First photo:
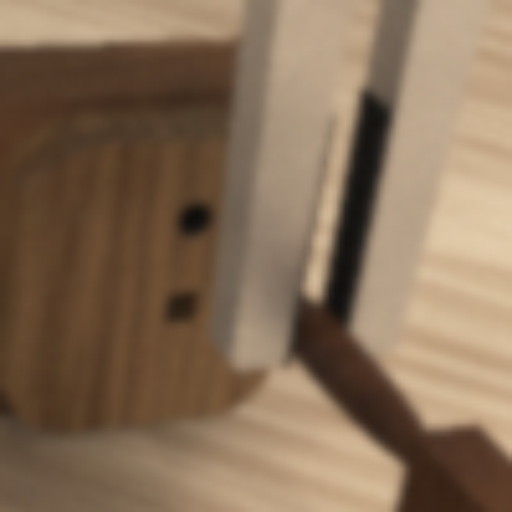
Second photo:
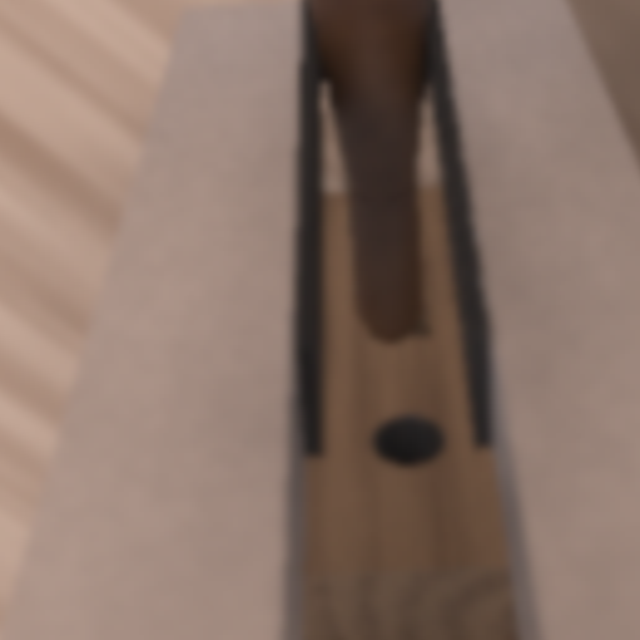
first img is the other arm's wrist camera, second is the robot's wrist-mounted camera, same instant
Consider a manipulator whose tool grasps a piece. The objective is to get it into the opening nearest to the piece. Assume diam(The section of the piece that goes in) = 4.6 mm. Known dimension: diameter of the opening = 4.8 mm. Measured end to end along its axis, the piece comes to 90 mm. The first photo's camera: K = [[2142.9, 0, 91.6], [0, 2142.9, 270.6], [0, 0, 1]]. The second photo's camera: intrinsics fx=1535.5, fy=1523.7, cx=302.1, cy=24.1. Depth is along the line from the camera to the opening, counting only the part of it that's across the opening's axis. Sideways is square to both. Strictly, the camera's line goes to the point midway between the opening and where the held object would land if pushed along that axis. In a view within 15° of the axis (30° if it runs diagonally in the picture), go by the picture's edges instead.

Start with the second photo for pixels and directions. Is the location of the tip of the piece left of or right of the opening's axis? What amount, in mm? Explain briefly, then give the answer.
Tip at (391, 331), opening at (408, 440)
Gap along the axis ≈ 10.4 mm
Pushed straight in, it lands at (398, 451)
Its miss has a component of 10.1 px left
Scale that way ≈ 14.61 px/mm
Offset = 10.1 / 14.61 = 0.7 mm
So: left, 0.7 mm
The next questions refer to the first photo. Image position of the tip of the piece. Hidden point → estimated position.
(234, 248)
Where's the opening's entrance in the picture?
(195, 219)
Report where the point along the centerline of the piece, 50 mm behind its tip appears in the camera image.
(429, 463)
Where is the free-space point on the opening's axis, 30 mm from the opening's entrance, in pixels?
(297, 332)
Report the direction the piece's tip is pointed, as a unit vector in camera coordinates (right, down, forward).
[-0.37, -0.48, 0.80]
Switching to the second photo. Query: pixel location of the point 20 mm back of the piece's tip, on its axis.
(374, 64)
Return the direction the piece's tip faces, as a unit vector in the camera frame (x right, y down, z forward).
[0.08, 0.89, 0.45]
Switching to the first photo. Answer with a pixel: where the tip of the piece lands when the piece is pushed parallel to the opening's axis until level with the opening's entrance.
(201, 212)
